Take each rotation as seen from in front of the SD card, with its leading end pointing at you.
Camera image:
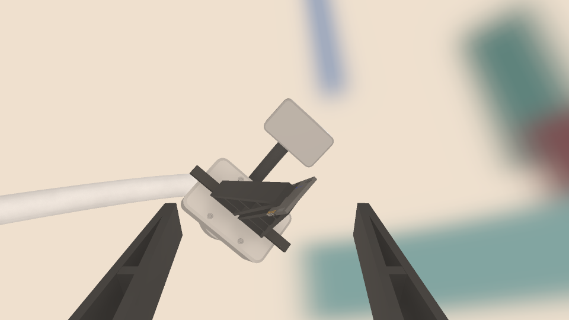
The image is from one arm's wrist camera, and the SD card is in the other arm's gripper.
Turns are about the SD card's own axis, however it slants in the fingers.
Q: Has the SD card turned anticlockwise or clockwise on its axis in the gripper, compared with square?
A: clockwise

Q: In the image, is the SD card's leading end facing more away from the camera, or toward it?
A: toward

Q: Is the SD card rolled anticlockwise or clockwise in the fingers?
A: clockwise
